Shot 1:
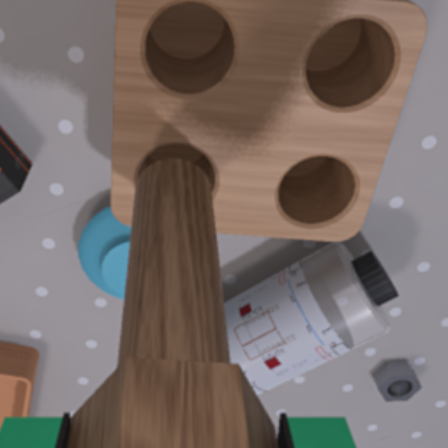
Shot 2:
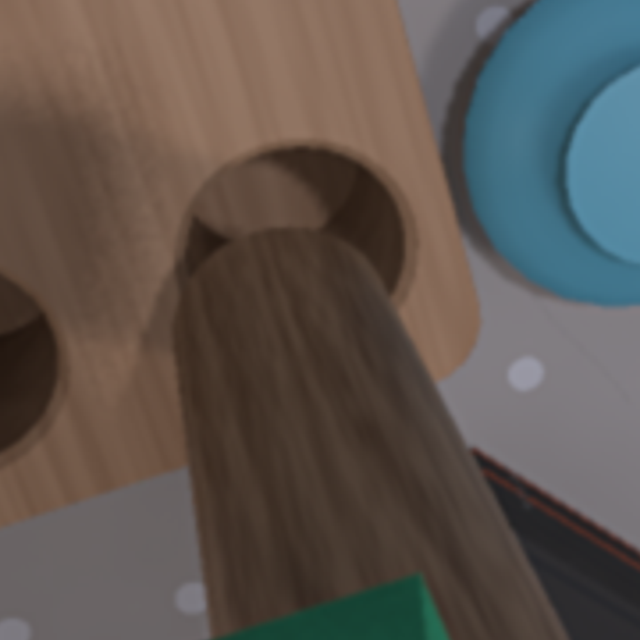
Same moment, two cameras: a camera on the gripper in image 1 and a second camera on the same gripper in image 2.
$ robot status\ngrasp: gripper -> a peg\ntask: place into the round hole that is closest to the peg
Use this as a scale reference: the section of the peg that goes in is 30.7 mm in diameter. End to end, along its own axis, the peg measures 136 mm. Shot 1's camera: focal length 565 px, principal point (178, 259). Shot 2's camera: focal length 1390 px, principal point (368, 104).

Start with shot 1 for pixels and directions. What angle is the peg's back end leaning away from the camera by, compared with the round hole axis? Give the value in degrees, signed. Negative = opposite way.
+1

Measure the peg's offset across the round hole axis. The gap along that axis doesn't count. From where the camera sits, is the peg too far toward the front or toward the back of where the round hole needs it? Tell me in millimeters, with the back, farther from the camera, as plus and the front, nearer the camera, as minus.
-5.3 mm

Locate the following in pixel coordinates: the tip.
(173, 192)

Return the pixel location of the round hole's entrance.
(176, 182)

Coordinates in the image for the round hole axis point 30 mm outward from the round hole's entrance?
(177, 218)

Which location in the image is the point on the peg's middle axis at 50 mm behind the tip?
(173, 269)

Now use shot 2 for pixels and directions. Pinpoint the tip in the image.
(282, 330)

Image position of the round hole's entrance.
(298, 256)

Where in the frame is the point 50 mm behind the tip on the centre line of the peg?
(344, 525)

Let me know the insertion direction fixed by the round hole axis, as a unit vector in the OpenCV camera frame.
[-0.16, -0.27, 0.95]

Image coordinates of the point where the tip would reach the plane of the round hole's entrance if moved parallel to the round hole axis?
(269, 277)

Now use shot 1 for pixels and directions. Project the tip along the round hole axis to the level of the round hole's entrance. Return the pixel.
(173, 171)
